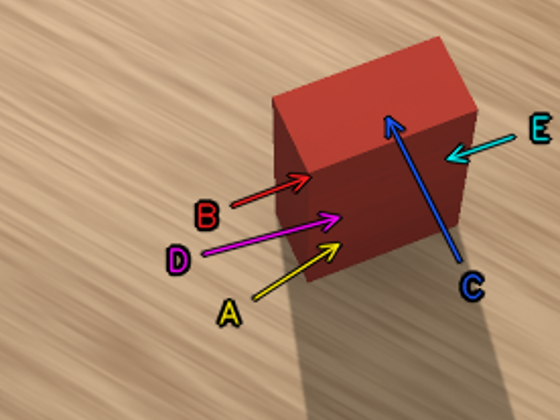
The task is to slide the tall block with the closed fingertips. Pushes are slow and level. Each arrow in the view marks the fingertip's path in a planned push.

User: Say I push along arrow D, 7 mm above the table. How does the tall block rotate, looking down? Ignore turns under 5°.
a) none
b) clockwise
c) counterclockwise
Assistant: a
